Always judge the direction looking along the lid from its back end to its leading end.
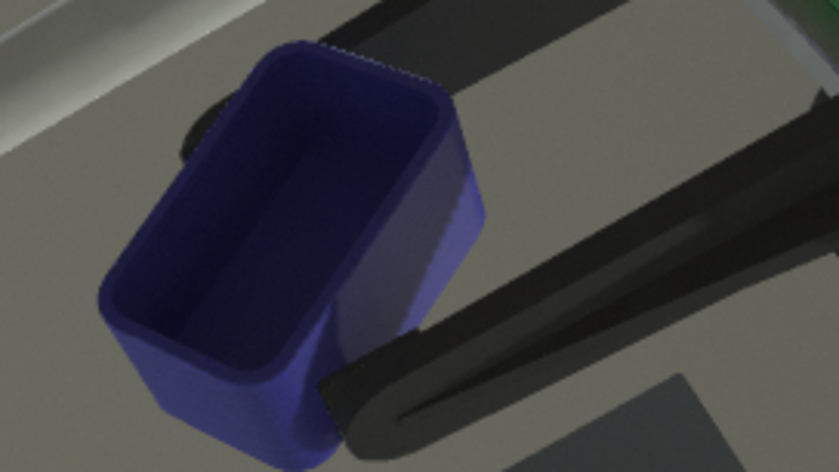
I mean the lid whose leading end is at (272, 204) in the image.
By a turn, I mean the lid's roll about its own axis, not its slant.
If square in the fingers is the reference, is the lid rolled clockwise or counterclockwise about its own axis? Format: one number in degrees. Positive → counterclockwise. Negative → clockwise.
-31
